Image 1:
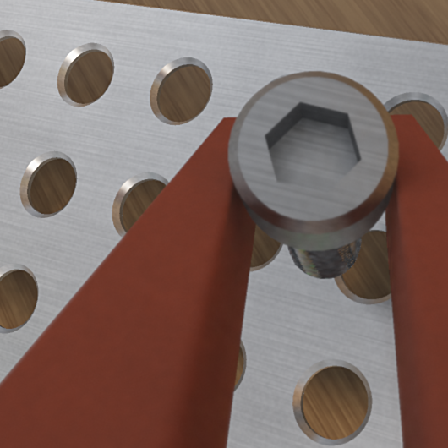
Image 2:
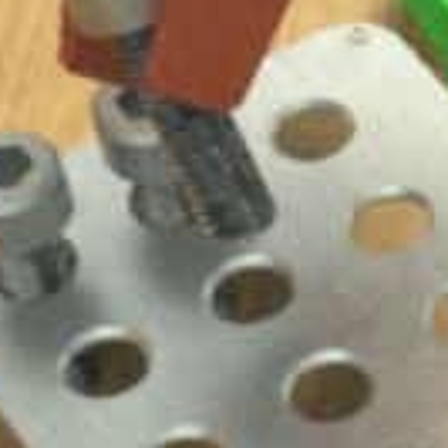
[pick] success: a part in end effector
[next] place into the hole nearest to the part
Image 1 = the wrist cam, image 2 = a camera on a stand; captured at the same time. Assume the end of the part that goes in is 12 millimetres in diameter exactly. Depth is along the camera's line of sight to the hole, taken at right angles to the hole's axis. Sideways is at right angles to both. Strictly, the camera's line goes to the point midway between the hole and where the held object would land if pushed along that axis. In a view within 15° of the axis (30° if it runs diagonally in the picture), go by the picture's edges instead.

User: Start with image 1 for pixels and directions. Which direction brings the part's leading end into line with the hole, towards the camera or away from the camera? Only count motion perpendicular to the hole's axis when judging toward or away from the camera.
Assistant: Towards

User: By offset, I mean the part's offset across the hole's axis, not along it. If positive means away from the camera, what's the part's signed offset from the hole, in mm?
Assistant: +2.1 mm

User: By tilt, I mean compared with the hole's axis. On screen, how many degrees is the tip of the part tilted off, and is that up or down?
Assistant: 9°, down

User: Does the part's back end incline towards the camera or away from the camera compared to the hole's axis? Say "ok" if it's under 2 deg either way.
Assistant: Towards

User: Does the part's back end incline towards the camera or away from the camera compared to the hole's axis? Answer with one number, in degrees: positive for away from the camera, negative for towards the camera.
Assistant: -18
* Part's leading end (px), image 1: (324, 245)
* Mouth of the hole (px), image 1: (371, 263)
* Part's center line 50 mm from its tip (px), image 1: (313, 153)
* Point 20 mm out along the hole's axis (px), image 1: (331, 239)
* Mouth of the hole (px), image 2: (250, 289)
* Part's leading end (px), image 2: (244, 225)
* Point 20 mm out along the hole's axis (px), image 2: (229, 204)
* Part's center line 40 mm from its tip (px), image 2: (140, 12)
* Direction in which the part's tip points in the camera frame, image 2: [0.25, 0.78, 0.58]
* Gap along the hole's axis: 16.7 mm
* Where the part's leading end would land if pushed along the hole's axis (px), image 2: (261, 296)
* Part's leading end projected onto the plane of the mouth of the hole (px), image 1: (358, 264)

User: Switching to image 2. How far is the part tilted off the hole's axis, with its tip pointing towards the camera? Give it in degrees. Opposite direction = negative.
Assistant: 17

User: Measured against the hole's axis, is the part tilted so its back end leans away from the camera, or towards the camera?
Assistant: Away
